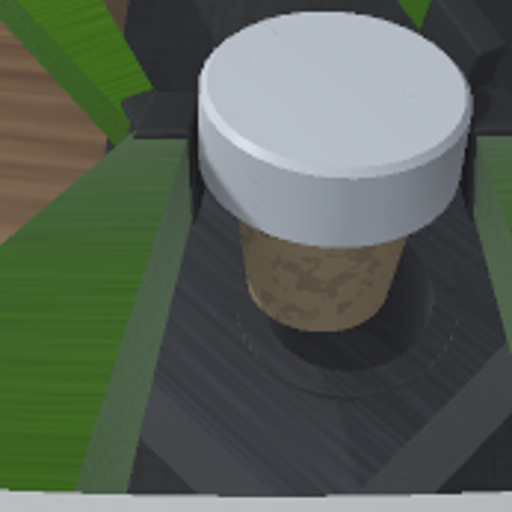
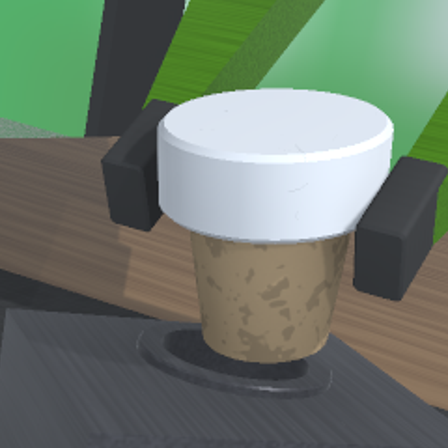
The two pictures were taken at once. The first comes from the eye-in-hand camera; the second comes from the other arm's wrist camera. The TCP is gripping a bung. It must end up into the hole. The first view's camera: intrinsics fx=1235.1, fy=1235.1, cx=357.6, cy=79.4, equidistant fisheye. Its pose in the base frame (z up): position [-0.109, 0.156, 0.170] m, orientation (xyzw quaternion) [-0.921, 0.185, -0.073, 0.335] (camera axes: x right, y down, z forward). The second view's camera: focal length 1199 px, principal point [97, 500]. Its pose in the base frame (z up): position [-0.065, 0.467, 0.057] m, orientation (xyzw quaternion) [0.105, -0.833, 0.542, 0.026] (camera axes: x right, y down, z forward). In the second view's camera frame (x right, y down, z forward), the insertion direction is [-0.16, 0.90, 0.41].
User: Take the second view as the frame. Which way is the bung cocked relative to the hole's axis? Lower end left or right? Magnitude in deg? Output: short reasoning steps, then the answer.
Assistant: Lower end at [264, 334]
30 mm back along its center line: [272, 173]
If it were straight, that would be at [302, 168]
The difference has a component of 28.3 px left
At about 5.88 px/mm, that's 28.3 / 5.88 = 4.8 mm
Its back end leans asin(4.8 / 30) = 9° that way, so its lower end points right
Answer: Right, 9°
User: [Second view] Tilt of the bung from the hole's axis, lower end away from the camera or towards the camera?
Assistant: Away
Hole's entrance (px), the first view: [347, 294]
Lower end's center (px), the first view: [317, 279]
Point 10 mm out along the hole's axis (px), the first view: [347, 262]
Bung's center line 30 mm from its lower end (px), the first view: [332, 133]
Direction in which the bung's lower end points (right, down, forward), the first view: [-0.09, 0.81, 0.59]
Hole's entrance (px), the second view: [235, 353]
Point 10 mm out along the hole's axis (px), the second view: [246, 301]
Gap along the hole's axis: 5.1 mm
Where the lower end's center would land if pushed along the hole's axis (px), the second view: [258, 360]
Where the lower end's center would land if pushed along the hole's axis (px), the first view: [318, 295]
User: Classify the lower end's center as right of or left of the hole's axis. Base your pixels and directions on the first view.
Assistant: Left
